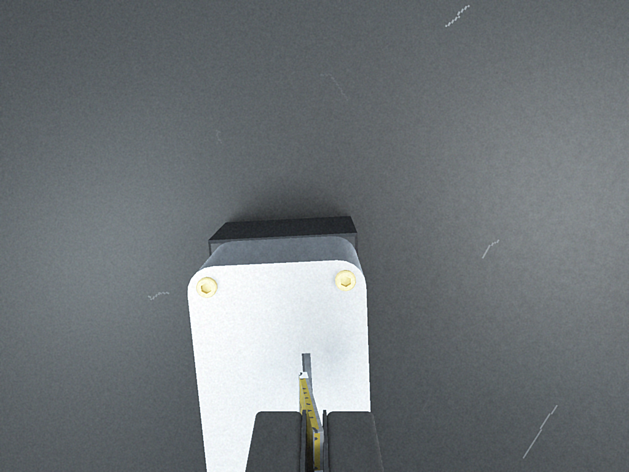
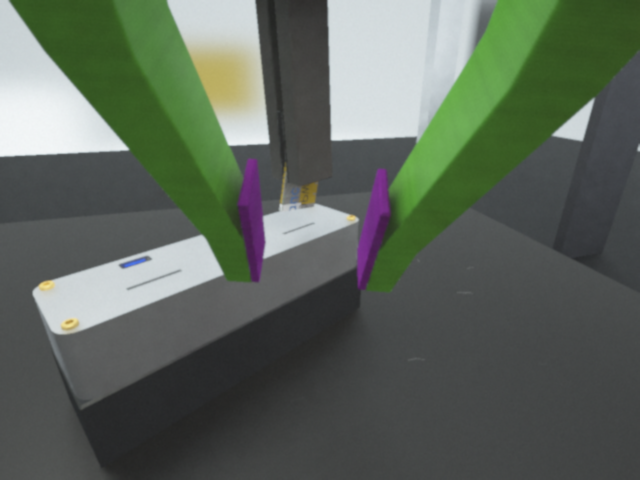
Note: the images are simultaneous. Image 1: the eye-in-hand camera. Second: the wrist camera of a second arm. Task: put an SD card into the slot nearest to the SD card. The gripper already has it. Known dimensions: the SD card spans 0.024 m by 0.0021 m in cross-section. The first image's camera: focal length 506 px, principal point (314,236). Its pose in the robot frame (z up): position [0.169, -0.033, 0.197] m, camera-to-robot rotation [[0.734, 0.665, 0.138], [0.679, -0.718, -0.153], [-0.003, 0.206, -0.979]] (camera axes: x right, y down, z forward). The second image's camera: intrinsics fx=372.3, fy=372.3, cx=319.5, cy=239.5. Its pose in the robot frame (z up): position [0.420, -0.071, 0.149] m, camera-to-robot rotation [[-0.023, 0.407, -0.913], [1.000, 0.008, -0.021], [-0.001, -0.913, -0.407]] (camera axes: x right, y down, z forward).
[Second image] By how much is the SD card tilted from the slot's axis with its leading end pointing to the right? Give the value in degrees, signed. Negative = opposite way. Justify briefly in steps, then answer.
Leading end at (297,208)
10 mm back along its center line: (299,192)
If it were straight, that would be at (296,192)
The difference has a component of 2.8 px to the right
At about 1.77 px/mm, that's 2.8 / 1.77 = 1.6 mm
Its tail end leans asin(1.6 / 10) = 9° that way, so its leading end points to the left
Answer: -9
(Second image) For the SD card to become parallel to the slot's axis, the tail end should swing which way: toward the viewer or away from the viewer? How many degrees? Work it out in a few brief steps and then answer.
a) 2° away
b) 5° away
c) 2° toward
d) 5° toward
If it were straight, the SD card would be seen about 71° from end-on
It's seen about 69° from end-on
Its tail end leans 71 - 69 = 2° toward the viewer, so its leading end points away from the viewer
Answer: a
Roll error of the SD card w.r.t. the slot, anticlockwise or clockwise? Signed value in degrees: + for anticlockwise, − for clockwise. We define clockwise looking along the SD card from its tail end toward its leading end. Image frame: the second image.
-3
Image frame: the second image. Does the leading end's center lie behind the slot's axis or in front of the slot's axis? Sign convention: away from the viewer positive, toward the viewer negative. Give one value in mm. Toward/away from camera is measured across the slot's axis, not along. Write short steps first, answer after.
The second image: leading end at (297,208), slot at (299,228)
The first image: leading end at (303,416), slot at (308,393)
Let g be the gap along the axis, d the offset away from the second image's camera, and s the offset to the right in the second image
s ≈ -0.8 mm
In the second image it looks 11.2 mm out along the axis: 0.93 g + 0.38 d = 11.2
In the first image it looks -1.2 mm across the axis (right is positive): -0.81 d + 0.59 s = -1.2
Solving: g = 11.7 mm, d = 0.9 mm
Answer: 0.9
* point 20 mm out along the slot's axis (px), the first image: (307,435)
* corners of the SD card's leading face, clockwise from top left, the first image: (298,372), (306,371), (307,460), (299,460)
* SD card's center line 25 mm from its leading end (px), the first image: (314,470)
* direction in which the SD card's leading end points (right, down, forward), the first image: [-0.12, -0.10, 0.99]
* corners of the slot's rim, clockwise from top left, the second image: (281,233), (312,222), (315,223), (284,234)
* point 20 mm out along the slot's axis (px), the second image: (298,195)
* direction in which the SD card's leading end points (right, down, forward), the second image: [-0.16, 0.89, 0.42]
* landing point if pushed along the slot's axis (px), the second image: (297,227)
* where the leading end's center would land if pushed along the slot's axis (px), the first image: (304,393)
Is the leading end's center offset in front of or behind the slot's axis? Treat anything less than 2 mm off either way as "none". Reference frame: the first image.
none
